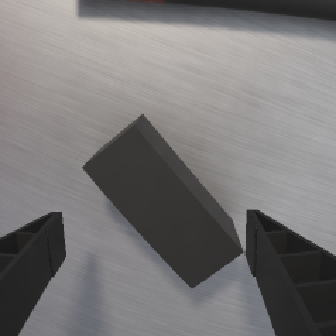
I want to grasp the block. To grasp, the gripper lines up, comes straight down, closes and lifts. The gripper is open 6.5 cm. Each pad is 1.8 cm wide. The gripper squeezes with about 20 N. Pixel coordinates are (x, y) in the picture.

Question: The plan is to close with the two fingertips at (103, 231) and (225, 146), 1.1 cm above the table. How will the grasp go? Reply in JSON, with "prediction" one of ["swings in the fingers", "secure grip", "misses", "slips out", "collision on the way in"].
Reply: {"prediction": "secure grip"}
